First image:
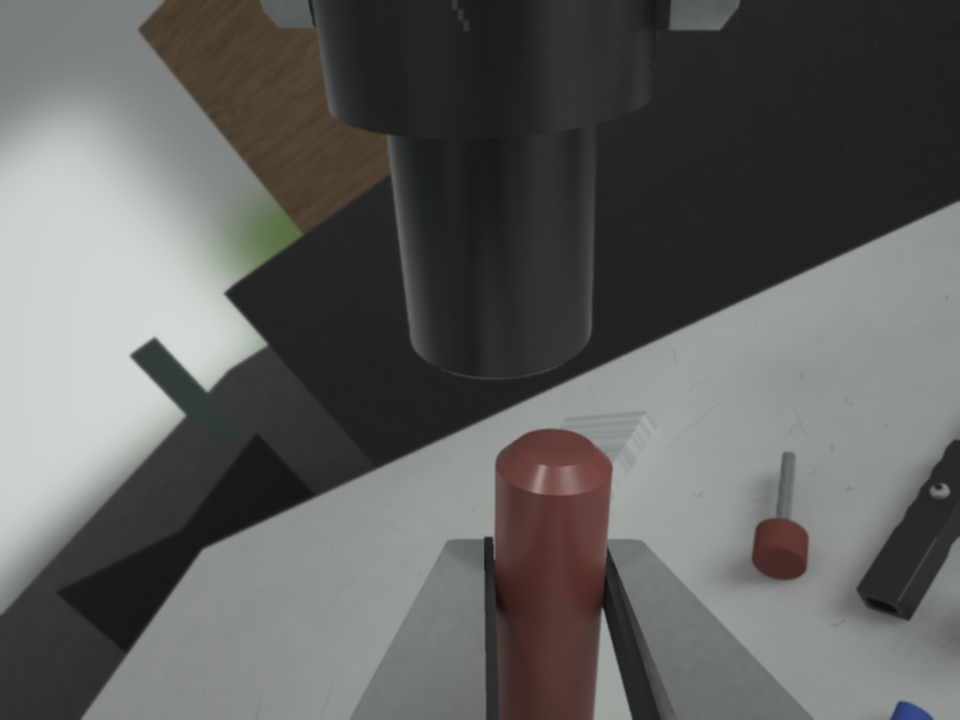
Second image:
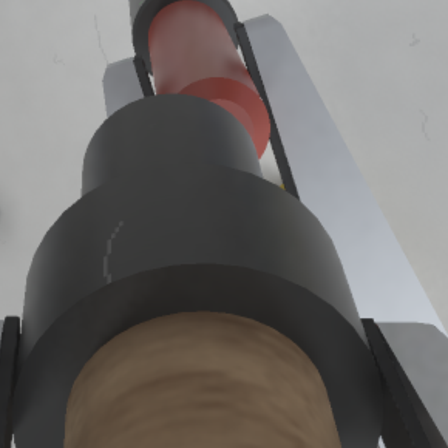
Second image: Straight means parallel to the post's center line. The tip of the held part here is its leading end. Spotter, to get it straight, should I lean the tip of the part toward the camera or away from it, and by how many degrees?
Away from the camera, 10°
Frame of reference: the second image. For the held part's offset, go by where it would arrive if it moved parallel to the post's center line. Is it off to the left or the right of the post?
left
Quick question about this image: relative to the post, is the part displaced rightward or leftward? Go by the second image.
It's displaced leftward.
